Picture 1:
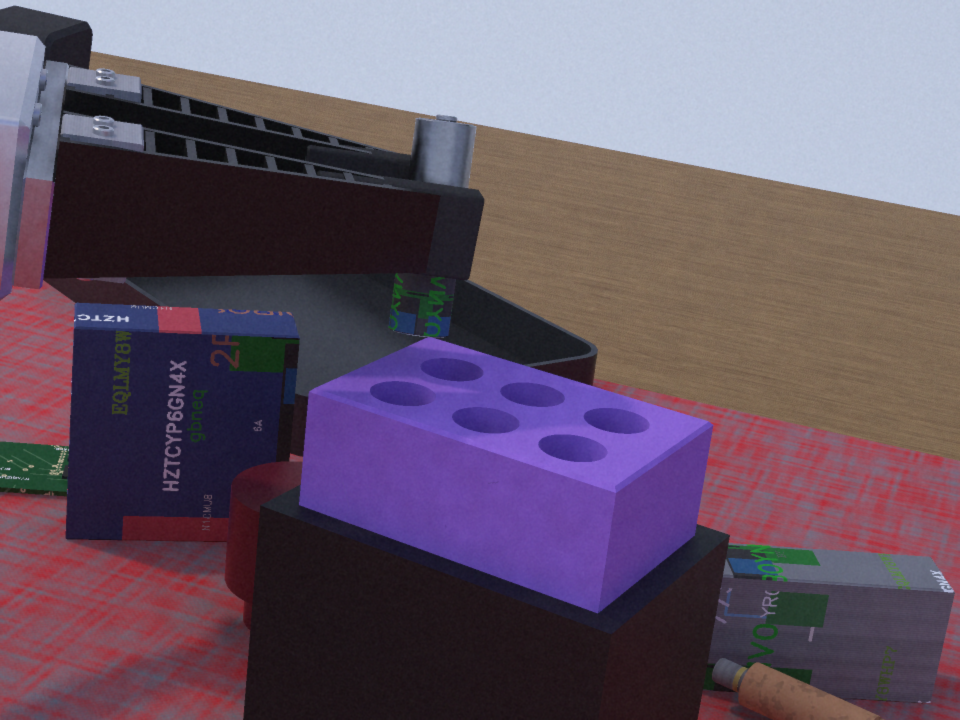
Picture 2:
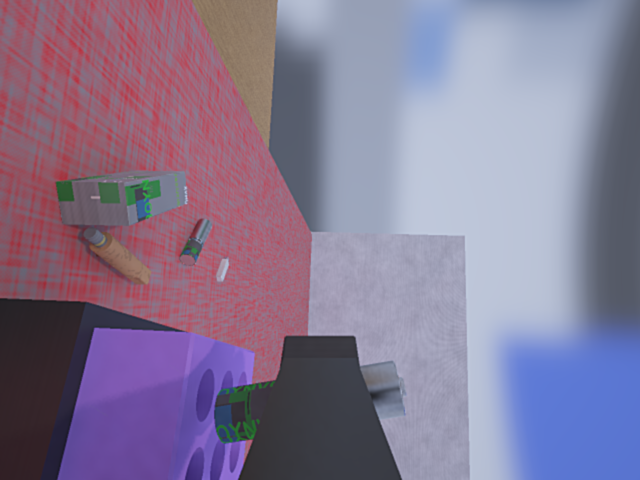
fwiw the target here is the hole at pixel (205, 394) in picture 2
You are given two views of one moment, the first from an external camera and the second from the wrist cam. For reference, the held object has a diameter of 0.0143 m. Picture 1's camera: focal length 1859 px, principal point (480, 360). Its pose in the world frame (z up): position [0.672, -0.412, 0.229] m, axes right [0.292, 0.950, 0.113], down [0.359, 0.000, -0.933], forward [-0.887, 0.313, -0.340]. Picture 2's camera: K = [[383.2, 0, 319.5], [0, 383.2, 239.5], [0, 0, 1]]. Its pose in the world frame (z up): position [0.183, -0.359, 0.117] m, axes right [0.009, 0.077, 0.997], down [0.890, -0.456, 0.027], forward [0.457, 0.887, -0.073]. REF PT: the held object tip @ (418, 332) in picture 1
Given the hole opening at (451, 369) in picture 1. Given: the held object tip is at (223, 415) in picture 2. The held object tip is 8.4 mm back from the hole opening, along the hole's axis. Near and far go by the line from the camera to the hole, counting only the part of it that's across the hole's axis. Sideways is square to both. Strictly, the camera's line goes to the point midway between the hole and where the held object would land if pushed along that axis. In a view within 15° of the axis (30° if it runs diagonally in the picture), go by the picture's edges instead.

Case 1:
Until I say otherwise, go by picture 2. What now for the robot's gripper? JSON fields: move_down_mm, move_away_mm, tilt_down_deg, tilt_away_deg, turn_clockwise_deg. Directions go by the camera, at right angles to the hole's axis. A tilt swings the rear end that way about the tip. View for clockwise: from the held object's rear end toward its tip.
{"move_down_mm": -5.3, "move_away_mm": 7.1, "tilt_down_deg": 11, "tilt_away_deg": 6, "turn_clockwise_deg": 0}
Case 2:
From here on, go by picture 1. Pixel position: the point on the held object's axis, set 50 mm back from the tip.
(446, 121)
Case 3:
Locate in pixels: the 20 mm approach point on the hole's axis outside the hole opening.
(461, 290)
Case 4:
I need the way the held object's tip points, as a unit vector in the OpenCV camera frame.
[-0.13, 0.98, 0.13]
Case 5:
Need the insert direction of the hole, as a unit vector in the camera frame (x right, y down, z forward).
[-0.11, 0.93, 0.34]
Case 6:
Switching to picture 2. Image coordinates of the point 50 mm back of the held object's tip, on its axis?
(399, 387)
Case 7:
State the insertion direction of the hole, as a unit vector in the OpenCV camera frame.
[-1.00, -0.03, 0.07]
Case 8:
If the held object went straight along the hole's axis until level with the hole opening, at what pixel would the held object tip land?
(194, 413)
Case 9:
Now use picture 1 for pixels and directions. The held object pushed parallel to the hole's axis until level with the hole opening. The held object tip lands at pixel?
(414, 366)
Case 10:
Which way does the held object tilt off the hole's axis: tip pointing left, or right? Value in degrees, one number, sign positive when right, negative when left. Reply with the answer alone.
-1.3
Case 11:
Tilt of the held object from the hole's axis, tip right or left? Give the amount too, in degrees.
Left, 1.3°
